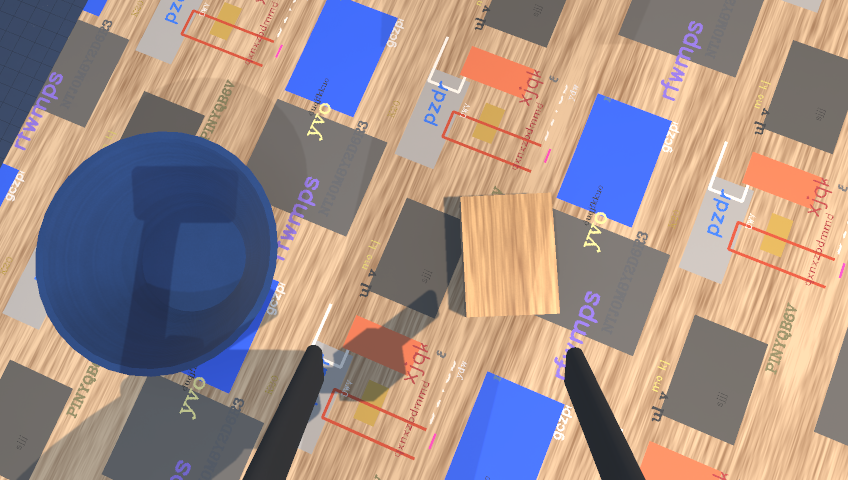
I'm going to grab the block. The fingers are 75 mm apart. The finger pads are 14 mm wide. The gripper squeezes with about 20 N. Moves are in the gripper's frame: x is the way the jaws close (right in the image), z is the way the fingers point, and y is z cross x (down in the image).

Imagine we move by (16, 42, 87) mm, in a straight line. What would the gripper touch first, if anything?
Nothing
